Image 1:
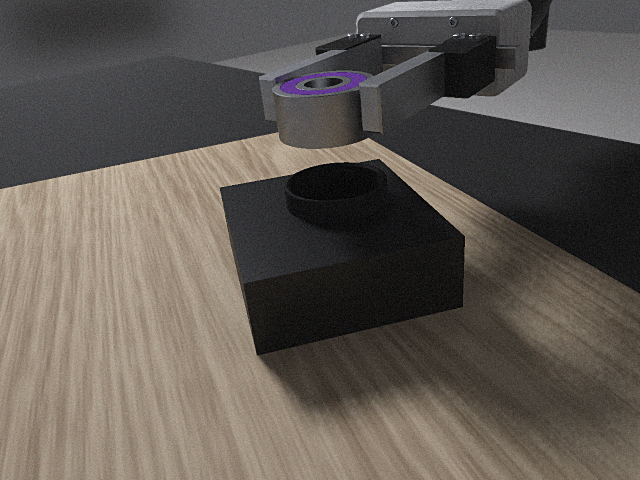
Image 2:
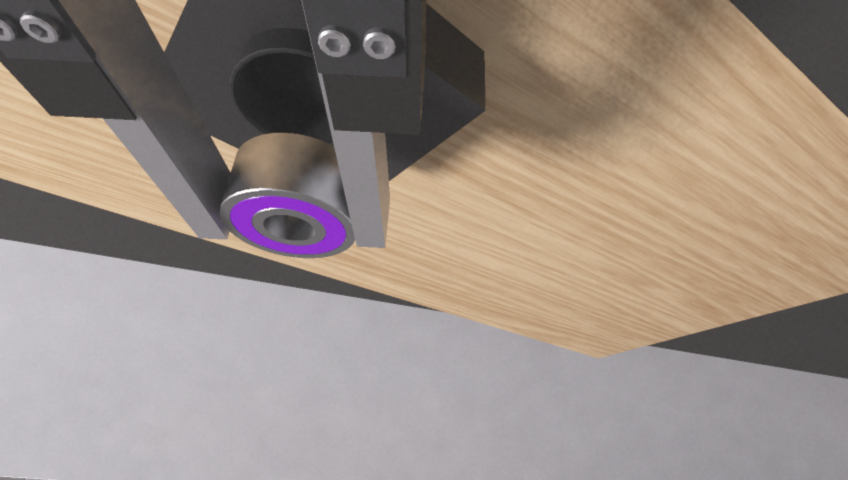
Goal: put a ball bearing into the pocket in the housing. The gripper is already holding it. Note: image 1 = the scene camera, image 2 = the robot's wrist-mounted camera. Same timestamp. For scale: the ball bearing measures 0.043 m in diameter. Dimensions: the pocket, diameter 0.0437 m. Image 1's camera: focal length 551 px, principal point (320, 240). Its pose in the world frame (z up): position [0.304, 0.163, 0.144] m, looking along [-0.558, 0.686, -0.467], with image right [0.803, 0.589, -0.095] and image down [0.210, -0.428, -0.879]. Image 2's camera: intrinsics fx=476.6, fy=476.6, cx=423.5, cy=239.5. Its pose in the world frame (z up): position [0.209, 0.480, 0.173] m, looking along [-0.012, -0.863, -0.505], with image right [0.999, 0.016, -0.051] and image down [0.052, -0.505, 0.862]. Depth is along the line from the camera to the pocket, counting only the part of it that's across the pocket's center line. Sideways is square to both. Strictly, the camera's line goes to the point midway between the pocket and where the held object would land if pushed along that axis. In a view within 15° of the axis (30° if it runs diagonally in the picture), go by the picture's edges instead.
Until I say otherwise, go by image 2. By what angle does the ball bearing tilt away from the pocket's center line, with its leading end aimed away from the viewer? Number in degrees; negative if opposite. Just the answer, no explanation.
-1.1
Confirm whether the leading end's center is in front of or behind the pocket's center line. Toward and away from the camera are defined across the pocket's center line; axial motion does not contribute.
behind
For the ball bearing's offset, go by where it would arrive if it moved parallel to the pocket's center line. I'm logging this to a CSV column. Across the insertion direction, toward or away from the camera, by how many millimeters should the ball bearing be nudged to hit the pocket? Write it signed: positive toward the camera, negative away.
5
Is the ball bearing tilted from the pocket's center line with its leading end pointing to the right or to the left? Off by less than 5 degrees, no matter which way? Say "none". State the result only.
none
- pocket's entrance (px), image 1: (335, 180)
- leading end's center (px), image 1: (328, 131)
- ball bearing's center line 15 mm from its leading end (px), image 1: (324, 97)
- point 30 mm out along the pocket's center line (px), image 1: (329, 117)
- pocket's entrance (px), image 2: (299, 105)
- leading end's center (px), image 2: (300, 175)
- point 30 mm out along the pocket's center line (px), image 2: (282, 172)
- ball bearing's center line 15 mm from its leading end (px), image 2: (292, 212)
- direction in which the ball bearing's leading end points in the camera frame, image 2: [0.05, -0.87, 0.49]
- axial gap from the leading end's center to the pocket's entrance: 26 mm
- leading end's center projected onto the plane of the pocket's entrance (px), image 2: (313, 120)
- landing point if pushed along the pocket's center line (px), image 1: (333, 186)
